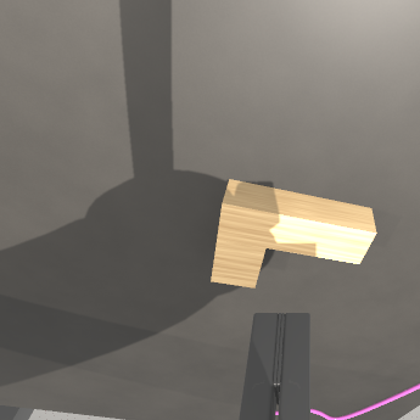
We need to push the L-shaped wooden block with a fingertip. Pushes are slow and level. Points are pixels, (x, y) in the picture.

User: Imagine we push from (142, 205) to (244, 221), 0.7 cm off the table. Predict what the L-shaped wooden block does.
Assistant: It slides along with almost no turn.
